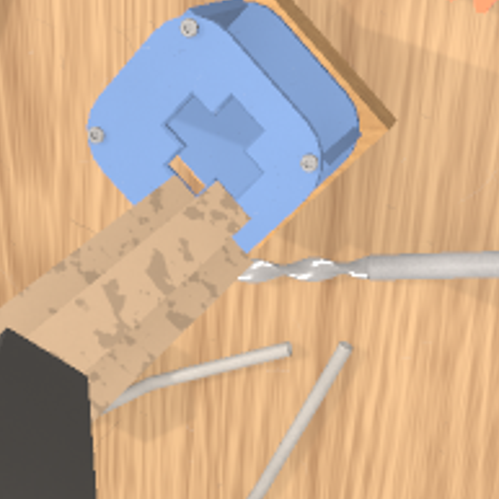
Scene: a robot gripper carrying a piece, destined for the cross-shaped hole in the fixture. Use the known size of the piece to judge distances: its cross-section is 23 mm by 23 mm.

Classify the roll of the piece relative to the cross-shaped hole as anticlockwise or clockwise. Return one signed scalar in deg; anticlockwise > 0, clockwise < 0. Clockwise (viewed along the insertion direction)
-0.9
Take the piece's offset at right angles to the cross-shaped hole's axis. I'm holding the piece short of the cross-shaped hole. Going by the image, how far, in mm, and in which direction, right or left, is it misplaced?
10.6 mm, right
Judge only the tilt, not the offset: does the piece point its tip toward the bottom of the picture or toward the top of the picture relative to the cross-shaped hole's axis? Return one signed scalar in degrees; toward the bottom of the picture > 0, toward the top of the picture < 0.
-10.4
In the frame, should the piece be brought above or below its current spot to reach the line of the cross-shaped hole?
Above
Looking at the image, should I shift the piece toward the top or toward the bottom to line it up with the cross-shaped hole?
Shift it toward the top of the image.
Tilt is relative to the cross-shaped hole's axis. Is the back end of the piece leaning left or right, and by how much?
Left, 9.6°
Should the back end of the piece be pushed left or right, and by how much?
Right, 9.6°
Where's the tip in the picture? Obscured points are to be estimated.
(201, 231)
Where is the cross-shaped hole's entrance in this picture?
(212, 149)
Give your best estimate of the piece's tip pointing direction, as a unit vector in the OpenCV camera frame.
[0.48, -0.54, 0.69]
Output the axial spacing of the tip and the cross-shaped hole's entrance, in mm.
36.9
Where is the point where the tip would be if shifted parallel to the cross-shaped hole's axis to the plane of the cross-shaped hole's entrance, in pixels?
(255, 188)
